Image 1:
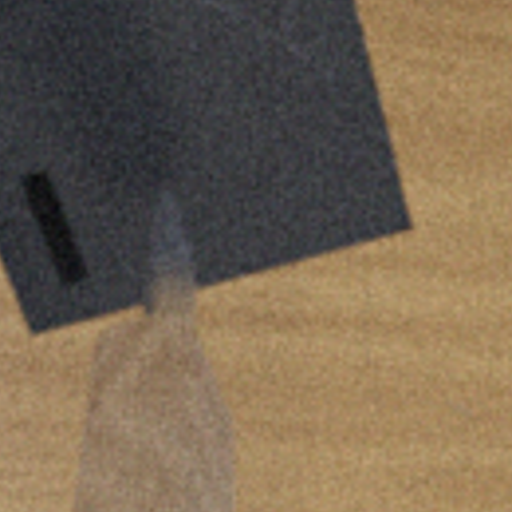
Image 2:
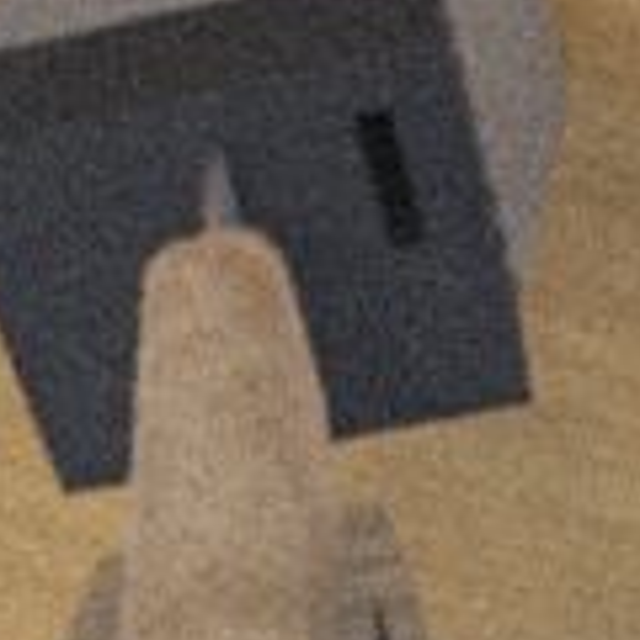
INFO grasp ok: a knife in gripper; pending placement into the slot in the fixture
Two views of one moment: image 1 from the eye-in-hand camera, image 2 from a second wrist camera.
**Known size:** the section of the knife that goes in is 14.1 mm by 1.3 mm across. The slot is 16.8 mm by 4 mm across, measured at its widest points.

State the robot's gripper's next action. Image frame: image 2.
Swing the knife's back end 3° left and 9° to the far side, pivoting on its tip. Move the knife 16.5 mm right and 1.5 mm to the near side. Then slide it straight in.
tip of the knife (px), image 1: [177, 216]
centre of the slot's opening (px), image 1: [54, 229]
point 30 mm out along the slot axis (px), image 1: [36, 340]
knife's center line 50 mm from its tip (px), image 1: [159, 482]
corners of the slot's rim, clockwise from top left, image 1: [19, 178], [47, 169], [89, 279], [61, 287]
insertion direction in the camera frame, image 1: [0.01, -0.50, 0.86]
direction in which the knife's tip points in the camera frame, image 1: [0.05, -0.64, 0.77]
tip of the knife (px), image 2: [230, 197]
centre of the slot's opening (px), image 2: [390, 179]
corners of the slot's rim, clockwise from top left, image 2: [352, 115], [390, 106], [427, 242], [390, 249]
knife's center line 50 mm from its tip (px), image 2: [237, 424]
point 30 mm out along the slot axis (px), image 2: [401, 347]
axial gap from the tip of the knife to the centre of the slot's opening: 1.0 mm
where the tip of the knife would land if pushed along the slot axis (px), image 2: [230, 192]
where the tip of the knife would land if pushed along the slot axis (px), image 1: [177, 212]
